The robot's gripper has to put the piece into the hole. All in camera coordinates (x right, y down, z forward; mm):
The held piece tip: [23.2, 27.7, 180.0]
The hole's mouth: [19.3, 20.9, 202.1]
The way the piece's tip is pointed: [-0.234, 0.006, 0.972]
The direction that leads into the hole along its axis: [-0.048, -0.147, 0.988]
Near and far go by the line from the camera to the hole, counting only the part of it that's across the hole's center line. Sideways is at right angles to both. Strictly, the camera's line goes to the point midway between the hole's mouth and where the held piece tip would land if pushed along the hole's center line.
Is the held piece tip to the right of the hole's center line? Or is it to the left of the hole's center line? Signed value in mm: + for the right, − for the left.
0.7
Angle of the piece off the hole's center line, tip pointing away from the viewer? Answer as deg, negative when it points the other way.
2.1
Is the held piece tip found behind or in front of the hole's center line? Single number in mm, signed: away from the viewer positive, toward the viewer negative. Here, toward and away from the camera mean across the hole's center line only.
4.4
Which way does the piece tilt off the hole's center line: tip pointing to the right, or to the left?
Left
